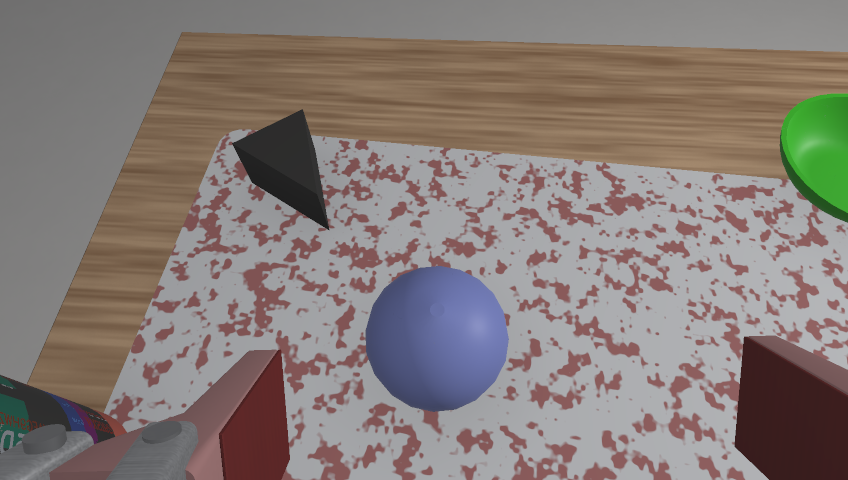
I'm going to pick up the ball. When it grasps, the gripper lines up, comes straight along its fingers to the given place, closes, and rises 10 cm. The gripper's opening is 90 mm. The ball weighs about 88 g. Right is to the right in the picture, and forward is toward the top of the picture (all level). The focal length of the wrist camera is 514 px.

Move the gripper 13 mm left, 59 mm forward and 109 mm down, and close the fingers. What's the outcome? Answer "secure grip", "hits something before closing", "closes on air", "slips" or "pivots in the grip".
secure grip

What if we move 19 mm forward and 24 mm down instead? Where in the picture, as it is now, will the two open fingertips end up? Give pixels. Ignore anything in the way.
(318, 347) and (667, 337)

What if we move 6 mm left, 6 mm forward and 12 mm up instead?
(238, 357) and (728, 343)

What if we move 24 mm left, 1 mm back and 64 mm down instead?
(257, 454) and (551, 446)

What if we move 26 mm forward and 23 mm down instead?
(320, 322) and (663, 312)
